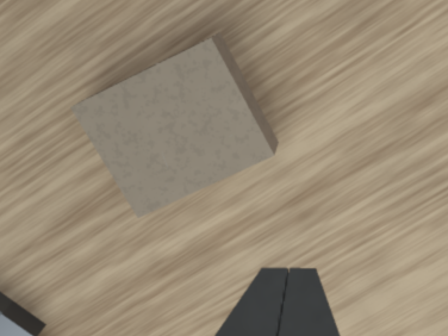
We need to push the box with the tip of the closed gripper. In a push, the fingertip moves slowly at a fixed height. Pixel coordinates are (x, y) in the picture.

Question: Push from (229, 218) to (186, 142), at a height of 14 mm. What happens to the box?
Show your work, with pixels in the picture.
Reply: In the picture, it goes mostly up.
The center of mass is at (178, 125).
The push's line passes through the center of mass.
Pushing up, through the center of mass, slides it with almost no turn.
Answer: It slides along with almost no turn.
